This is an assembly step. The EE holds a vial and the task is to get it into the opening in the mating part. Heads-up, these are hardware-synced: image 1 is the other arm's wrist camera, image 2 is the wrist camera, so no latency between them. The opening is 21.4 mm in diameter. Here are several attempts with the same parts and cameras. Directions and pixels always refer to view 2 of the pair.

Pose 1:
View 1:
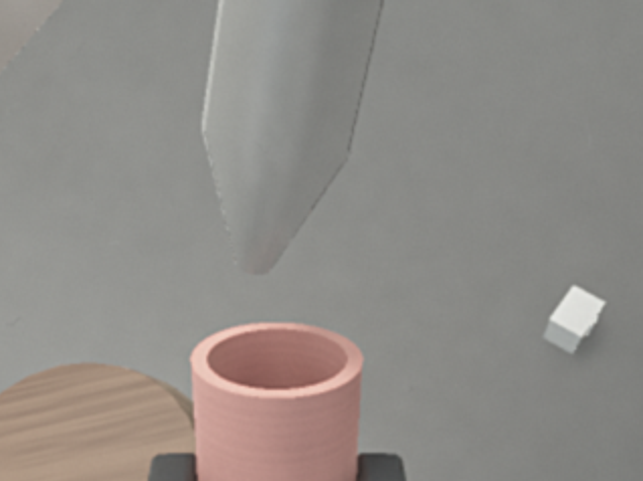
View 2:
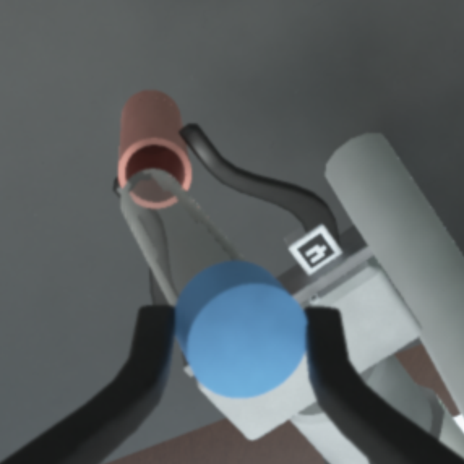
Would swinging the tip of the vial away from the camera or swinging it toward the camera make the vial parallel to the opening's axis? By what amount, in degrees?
toward, 6°
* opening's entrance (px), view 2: (155, 174)
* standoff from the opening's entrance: 13 mm

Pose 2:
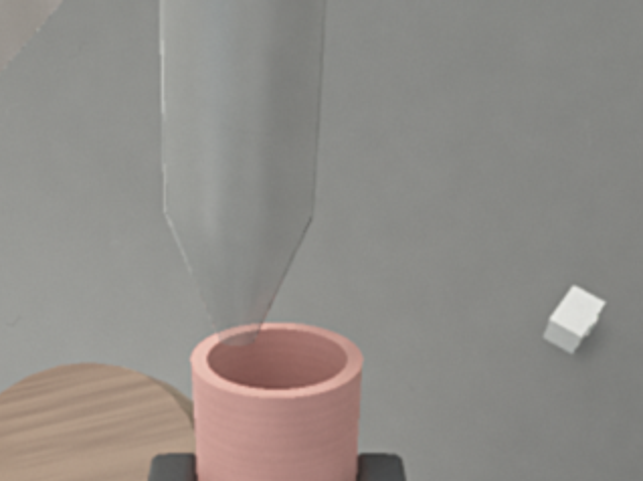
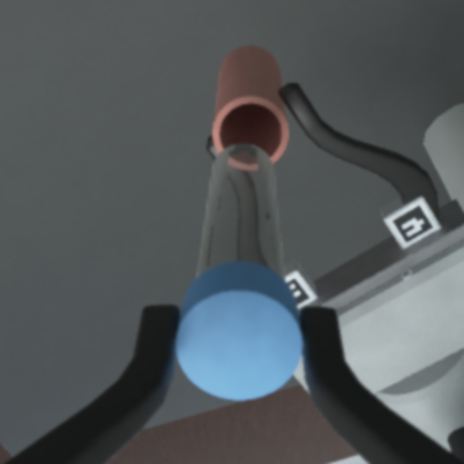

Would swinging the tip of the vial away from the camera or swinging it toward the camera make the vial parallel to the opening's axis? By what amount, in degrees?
toward, 4°
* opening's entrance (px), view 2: (250, 134)
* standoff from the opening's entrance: 5 mm

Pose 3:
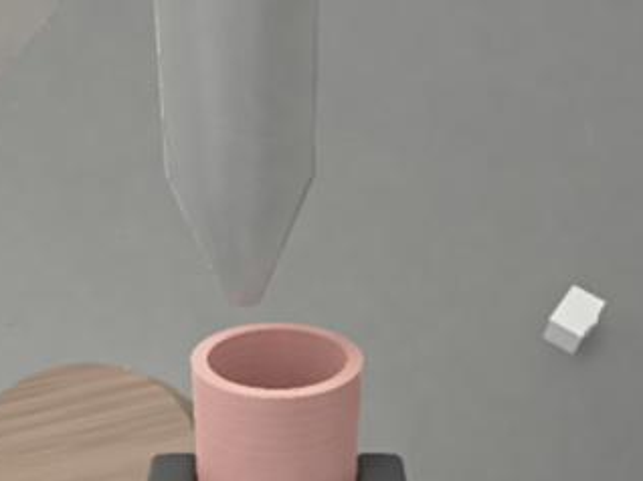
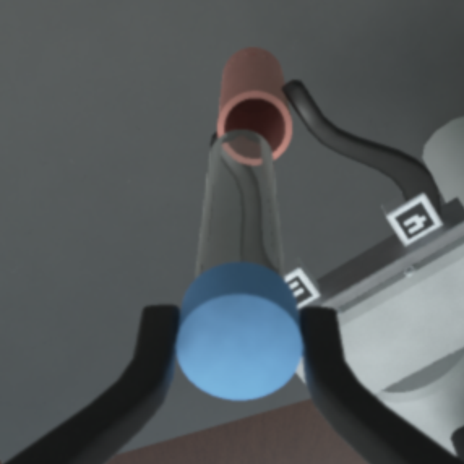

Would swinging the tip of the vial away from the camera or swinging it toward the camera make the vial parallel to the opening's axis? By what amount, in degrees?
0°
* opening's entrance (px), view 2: (254, 129)
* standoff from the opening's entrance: 9 mm

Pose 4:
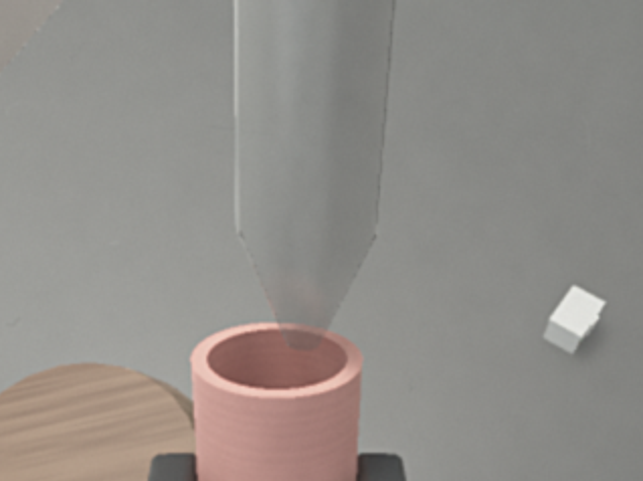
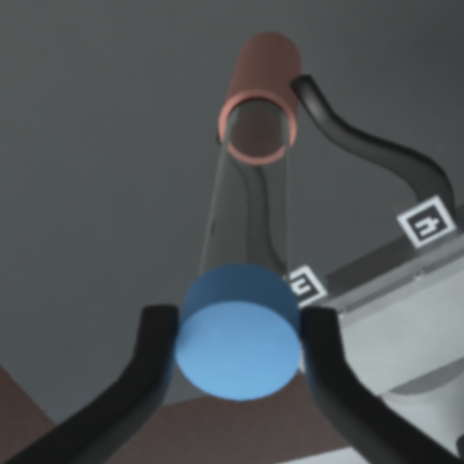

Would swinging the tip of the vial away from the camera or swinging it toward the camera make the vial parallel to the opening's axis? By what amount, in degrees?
away, 1°
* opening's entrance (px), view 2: (257, 128)
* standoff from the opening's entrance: 0 mm
